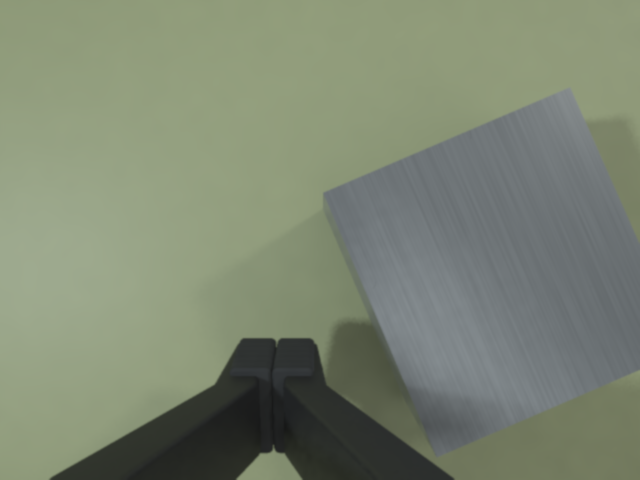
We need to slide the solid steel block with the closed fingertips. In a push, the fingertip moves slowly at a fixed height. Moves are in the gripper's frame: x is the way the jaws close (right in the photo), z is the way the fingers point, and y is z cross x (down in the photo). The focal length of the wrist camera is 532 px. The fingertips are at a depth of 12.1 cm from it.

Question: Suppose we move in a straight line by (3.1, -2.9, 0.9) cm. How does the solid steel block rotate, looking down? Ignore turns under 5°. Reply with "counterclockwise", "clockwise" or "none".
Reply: clockwise
